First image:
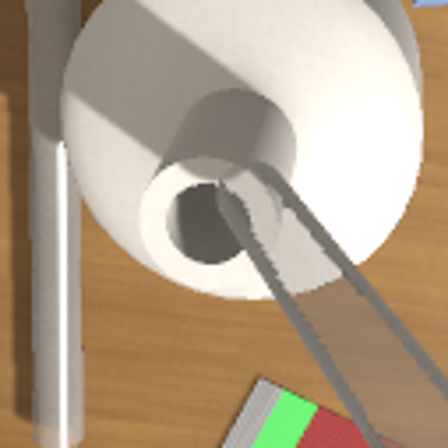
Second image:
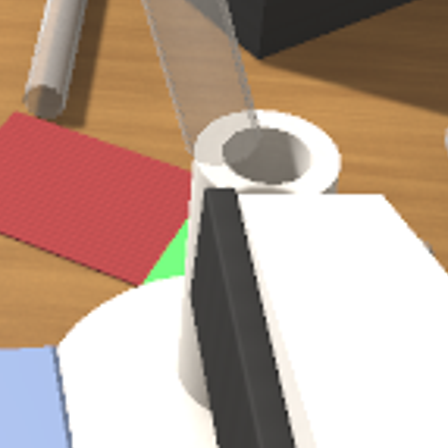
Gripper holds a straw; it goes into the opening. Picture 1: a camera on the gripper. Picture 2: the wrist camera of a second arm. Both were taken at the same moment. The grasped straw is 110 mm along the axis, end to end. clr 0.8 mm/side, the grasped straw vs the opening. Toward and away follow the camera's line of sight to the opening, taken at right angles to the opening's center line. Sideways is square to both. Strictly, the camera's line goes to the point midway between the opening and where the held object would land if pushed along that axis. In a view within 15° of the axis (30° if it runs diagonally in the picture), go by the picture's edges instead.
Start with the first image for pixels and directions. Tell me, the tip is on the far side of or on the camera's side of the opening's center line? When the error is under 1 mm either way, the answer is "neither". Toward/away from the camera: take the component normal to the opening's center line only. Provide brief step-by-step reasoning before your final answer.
The first image: tip at (252, 195), opening at (208, 224)
The second image: tip at (223, 139), opening at (266, 155)
Let g be the gap along the axis, d the offset away from the first image's camera, and s the offset to the right in the first image
s ≈ 3.1 mm
In the first image it looks -4.2 mm out along the axis: 0.32 g + 0.95 d - 0.03 s = -4.2
In the second image it looks 1.0 mm out along the axis: 0.77 g + 0.63 d + 0.11 s = 1.0
Solving: g = 6.1 mm, d = -6.4 mm
Answer: camera's side
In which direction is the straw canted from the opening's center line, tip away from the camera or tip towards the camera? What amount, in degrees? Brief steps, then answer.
Tip at (252, 195)
50 mm back along its center line: (385, 378)
If it were straight, that would be at (187, 398)
The difference has a component of 72.0 px towards the camera
At about 12.89 px/mm, that's 72.0 / 12.89 = 5.6 mm
Its rear end leans asin(5.6 / 50) = 6° that way, so its tip points away from the camera
Answer: away, 6°
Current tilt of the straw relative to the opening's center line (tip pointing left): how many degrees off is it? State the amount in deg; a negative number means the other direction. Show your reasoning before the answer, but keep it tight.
Tip at (252, 195)
50 mm back along its center line: (385, 378)
If it were straight, that would be at (187, 398)
The difference has a component of 179.3 px right
At about 14.24 px/mm, that's 179.3 / 14.24 = 12.6 mm
Its rear end leans asin(12.6 / 50) = 15° that way, so its tip points left
Answer: 15
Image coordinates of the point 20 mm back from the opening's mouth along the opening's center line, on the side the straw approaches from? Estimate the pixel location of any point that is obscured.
(183, 290)
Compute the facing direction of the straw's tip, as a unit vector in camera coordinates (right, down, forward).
[-0.36, -0.39, 0.84]
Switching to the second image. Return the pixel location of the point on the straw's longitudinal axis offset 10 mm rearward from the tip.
(200, 59)
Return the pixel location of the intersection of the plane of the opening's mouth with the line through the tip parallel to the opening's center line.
(218, 188)
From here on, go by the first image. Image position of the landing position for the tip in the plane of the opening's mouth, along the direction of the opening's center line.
(257, 178)
